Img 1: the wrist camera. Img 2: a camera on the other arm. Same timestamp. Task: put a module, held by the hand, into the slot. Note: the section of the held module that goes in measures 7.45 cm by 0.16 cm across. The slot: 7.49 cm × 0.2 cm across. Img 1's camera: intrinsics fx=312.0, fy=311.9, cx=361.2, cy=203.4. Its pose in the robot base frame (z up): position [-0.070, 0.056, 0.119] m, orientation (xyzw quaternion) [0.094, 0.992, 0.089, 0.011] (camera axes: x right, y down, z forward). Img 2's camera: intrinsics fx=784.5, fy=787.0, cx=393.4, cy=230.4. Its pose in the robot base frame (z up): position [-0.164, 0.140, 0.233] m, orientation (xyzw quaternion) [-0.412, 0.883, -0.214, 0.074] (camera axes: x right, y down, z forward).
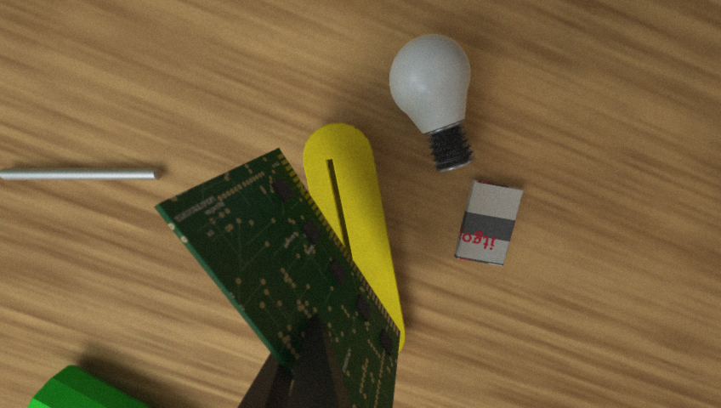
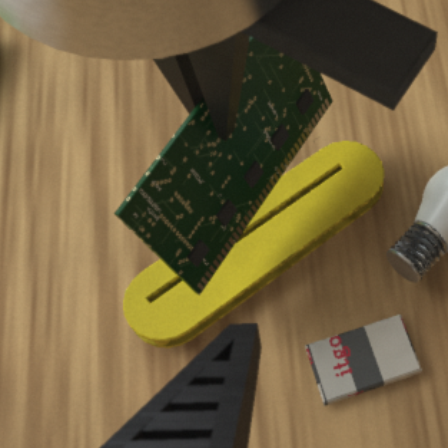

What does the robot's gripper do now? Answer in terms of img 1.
Tilt the module's back end 8.8° right and 13.0° toward the camera, pivoting on its leading end. Twist it 19.6° clockwise, as seen from its back end. Move the module 0.003 m right and 0.008 m away from the camera. Then push it straight in.
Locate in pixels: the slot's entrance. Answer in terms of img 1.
(349, 258)
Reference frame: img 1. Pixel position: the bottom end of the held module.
(342, 247)
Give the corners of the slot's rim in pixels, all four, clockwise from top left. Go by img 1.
(327, 163), (332, 162), (370, 343), (365, 344)
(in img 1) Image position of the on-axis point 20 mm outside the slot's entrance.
(347, 280)
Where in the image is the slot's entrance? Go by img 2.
(249, 229)
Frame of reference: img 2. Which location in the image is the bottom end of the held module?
(268, 192)
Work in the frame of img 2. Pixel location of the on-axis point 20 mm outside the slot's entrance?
(241, 199)
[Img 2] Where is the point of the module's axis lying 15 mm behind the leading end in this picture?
(249, 165)
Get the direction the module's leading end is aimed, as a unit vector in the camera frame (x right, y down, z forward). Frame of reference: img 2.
[0.22, 0.49, 0.85]
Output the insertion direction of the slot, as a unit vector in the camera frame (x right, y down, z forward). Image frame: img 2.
[-0.05, 0.44, 0.90]
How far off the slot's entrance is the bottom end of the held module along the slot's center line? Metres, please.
0.014 m
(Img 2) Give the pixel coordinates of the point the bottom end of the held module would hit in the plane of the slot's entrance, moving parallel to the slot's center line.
(272, 214)
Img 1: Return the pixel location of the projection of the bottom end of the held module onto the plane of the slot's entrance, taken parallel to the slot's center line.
(345, 235)
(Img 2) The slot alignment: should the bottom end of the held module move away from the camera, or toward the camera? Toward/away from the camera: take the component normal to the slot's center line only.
toward
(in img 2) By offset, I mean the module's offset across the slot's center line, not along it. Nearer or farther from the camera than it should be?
farther
